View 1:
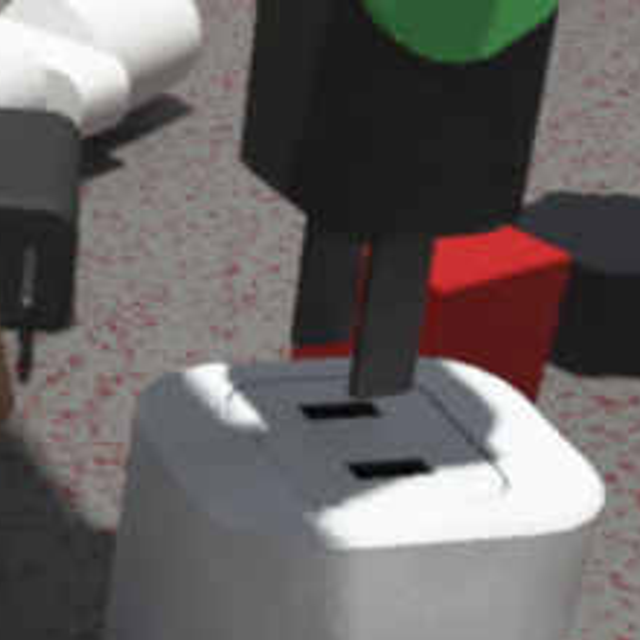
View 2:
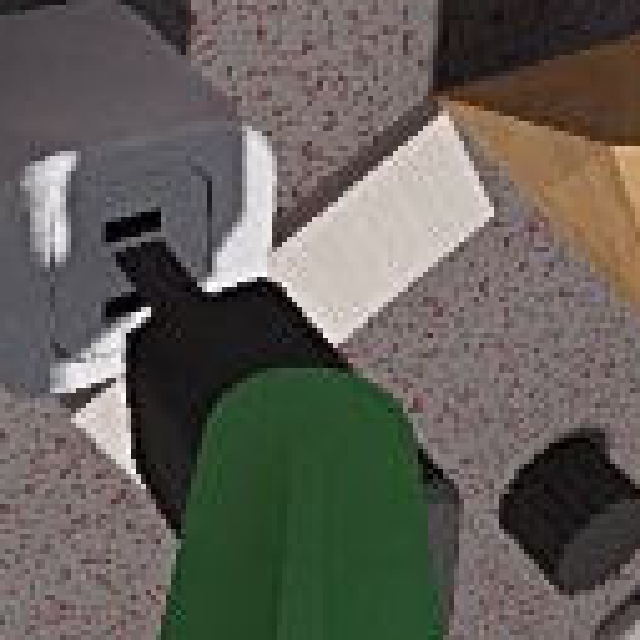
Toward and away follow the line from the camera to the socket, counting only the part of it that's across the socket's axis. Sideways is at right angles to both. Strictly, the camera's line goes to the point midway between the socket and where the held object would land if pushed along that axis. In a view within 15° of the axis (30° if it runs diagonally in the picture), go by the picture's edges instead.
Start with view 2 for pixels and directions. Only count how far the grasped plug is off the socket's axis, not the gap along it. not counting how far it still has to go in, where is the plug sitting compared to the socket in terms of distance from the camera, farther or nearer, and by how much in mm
nearer, 2.8 mm

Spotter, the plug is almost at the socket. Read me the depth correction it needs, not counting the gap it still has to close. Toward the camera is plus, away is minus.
-2.8 mm

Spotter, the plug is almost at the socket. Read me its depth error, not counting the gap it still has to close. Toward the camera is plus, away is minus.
+2.8 mm

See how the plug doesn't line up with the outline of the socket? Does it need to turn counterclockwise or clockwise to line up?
clockwise

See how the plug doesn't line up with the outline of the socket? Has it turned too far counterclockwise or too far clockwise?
counterclockwise

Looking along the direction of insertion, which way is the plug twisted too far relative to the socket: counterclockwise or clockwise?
counterclockwise

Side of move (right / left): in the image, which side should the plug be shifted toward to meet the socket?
Right

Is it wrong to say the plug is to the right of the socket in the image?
Yes

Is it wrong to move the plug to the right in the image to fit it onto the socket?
No

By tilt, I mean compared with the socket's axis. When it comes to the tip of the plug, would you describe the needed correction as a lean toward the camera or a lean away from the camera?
Toward
